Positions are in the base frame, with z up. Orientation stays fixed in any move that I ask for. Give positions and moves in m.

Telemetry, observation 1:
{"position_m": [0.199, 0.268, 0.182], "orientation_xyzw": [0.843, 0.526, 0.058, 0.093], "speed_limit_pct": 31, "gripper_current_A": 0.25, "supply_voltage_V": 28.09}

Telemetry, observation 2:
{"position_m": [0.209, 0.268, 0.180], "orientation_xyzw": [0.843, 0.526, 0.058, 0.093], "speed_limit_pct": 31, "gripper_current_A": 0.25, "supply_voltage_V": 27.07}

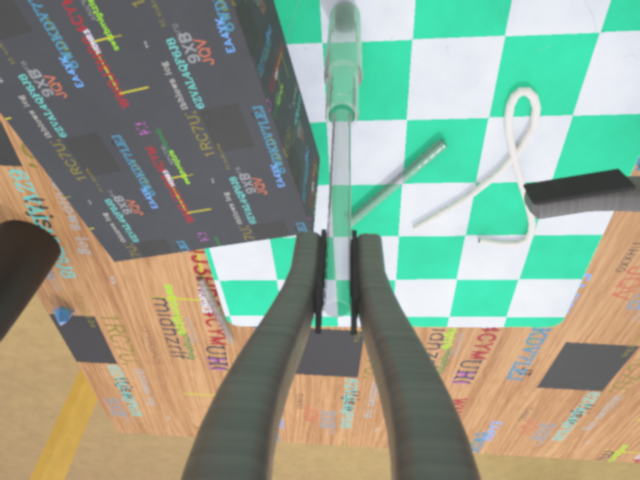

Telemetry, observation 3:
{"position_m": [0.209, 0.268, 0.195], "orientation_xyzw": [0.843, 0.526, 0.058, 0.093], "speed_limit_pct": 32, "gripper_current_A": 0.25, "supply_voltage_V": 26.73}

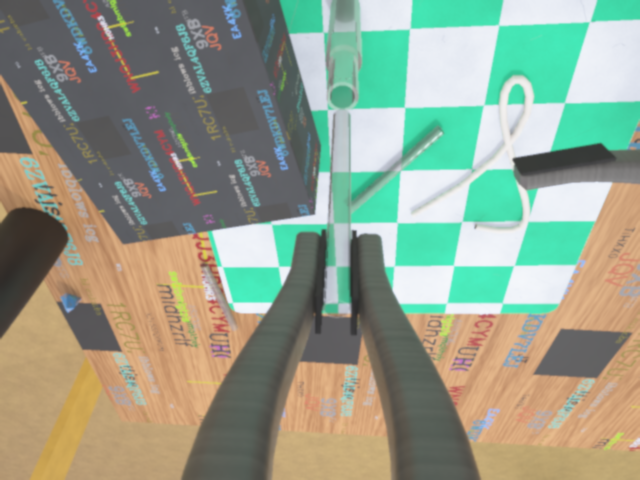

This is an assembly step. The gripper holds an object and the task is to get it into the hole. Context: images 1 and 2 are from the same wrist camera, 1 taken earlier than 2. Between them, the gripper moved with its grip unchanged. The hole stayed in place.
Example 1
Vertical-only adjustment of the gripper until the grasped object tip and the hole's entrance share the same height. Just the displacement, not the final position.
[0.000, 0.000, -0.017]
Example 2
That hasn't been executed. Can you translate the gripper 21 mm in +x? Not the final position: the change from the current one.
[0.021, 0.000, 0.000]
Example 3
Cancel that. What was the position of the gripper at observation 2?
[0.209, 0.268, 0.180]
